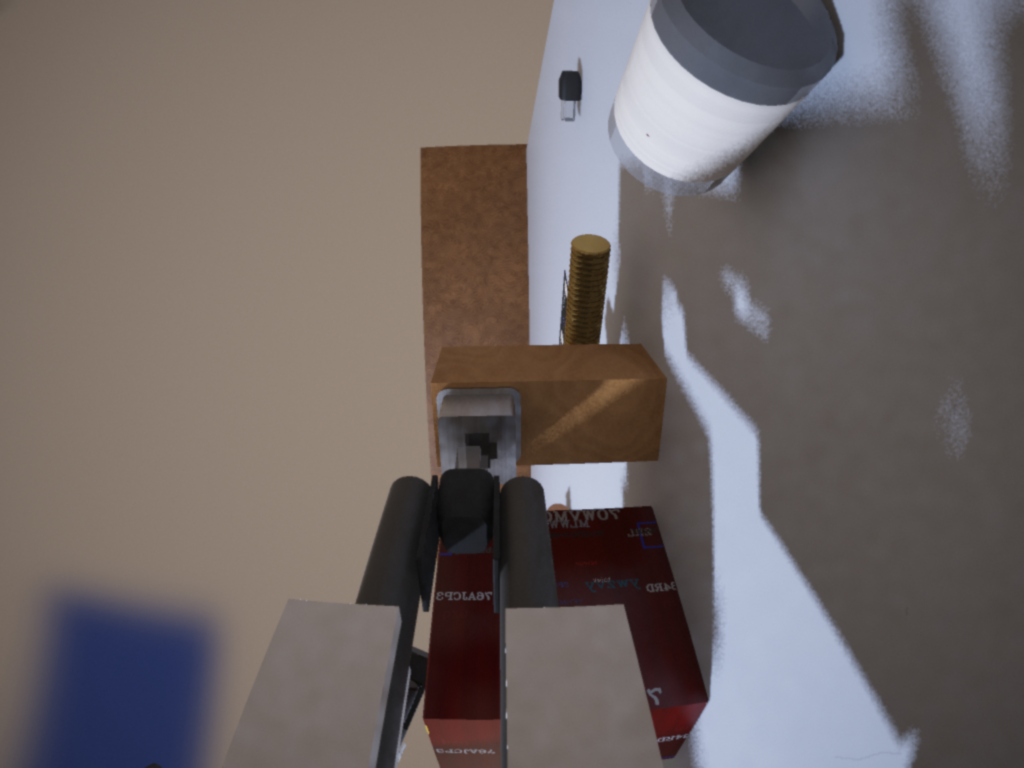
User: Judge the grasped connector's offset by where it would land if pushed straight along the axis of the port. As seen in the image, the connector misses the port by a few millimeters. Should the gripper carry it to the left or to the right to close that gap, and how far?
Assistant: To the right, 2.2 mm

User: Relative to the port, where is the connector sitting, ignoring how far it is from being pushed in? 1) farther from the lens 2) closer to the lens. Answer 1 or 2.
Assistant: 1

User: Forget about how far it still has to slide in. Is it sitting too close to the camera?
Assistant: No

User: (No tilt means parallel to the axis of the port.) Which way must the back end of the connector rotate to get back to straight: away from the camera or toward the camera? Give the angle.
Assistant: Toward the camera, 2°

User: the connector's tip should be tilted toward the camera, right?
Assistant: no
